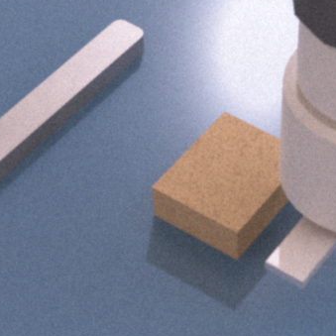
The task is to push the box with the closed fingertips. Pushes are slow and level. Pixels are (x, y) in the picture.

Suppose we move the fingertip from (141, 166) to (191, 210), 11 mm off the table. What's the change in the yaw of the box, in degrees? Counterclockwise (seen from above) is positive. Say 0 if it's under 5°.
29
